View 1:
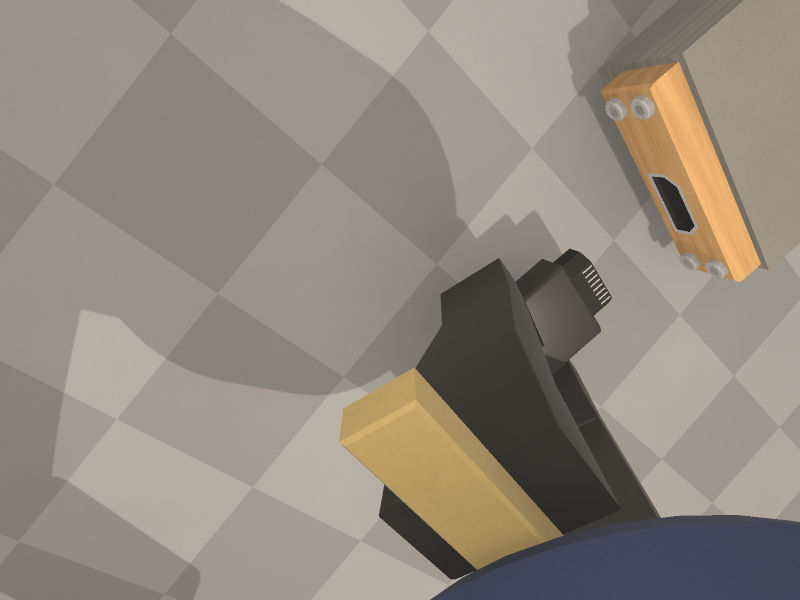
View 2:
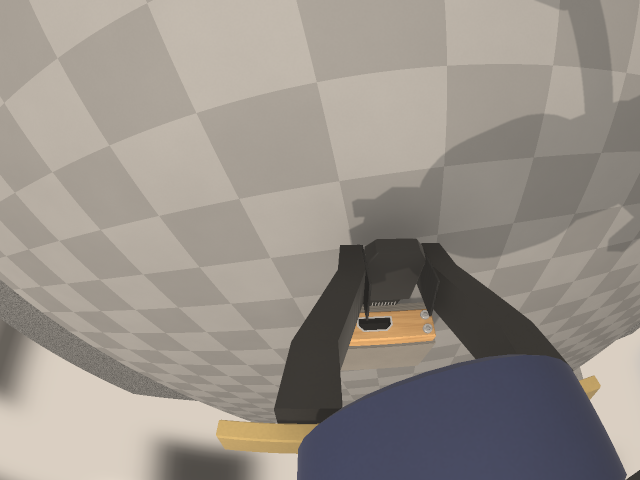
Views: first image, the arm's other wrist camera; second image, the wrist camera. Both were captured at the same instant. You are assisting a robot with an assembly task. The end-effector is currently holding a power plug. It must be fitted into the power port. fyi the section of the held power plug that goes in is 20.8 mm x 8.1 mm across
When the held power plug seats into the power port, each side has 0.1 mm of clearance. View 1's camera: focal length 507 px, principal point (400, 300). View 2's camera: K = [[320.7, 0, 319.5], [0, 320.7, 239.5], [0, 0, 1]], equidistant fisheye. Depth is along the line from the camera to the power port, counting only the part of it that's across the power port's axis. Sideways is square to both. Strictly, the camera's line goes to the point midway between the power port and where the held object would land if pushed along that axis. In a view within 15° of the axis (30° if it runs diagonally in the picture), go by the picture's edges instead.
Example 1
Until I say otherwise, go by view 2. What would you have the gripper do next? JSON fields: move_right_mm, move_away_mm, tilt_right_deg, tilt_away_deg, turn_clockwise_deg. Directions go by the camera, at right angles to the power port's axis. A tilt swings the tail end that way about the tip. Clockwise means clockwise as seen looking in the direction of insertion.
{"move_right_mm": 0.1, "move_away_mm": 0.0, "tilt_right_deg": 0, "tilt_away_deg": 0, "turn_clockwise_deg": 0}

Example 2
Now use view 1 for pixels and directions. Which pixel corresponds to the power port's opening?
(675, 205)

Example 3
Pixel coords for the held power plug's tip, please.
(593, 276)

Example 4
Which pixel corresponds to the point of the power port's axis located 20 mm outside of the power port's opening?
(625, 248)

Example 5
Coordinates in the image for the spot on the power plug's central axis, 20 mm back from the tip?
(543, 320)

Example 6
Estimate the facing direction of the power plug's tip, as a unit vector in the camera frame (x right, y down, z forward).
[0.76, -0.65, 0.03]

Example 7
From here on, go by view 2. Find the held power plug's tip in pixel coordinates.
(382, 299)

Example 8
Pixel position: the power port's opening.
(374, 324)

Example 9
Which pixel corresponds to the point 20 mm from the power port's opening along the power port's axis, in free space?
(379, 309)

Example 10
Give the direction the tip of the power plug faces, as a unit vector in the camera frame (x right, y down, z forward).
[0.01, 0.64, 0.77]

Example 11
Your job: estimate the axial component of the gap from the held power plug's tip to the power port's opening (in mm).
32.9 mm

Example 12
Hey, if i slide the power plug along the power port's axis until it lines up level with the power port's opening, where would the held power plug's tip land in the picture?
(374, 324)

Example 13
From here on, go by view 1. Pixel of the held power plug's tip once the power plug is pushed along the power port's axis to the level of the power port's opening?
(675, 205)
